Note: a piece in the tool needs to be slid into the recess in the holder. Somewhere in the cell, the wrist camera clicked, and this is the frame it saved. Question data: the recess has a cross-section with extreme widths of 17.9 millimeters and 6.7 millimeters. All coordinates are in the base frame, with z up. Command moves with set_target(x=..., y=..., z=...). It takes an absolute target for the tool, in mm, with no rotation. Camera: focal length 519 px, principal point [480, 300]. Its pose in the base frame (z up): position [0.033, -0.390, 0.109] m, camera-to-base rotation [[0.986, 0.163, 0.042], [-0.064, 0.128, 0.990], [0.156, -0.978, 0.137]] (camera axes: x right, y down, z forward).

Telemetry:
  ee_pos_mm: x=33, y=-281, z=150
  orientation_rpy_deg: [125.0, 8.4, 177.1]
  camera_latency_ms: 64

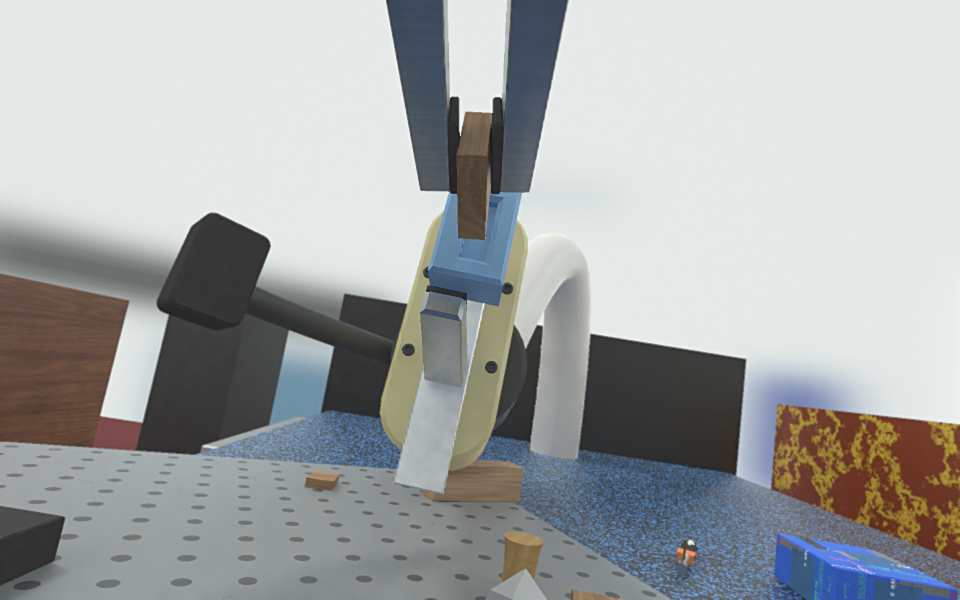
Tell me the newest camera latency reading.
64 ms

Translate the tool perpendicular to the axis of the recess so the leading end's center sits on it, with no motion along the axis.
set_target(x=34, y=-280, z=155)
